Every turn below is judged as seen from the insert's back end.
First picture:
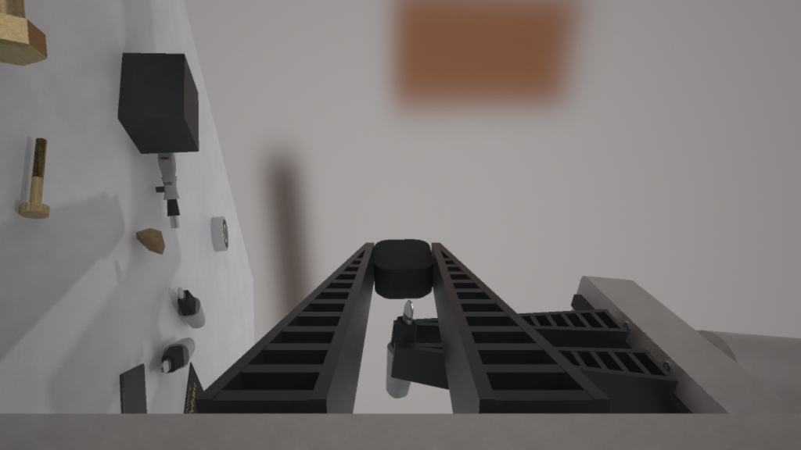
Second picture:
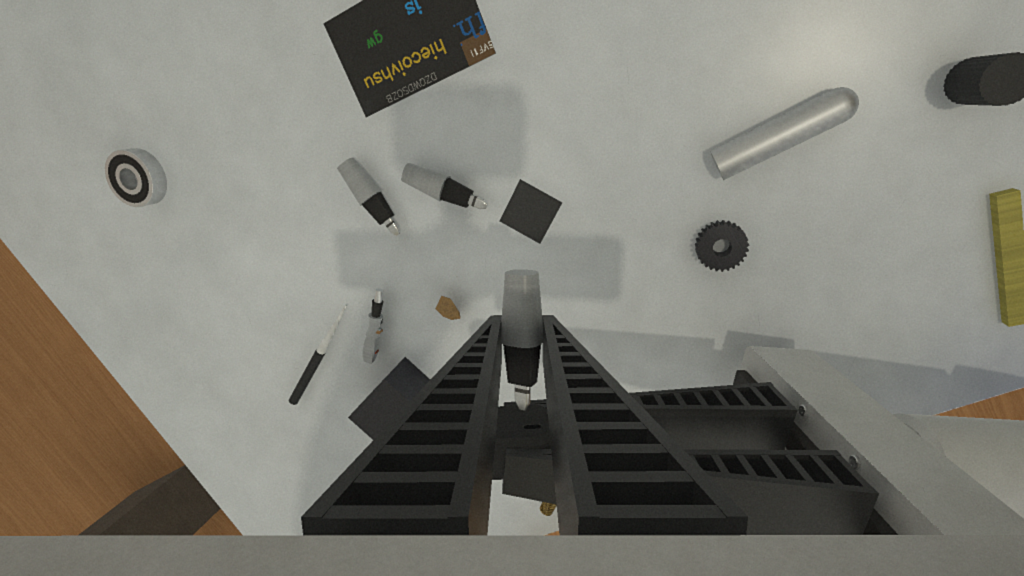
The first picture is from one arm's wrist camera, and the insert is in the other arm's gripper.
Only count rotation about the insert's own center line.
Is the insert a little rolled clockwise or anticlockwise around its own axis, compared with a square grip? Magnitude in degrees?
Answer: 27 degrees clockwise

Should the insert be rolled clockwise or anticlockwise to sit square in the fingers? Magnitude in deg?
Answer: 27 degrees anticlockwise
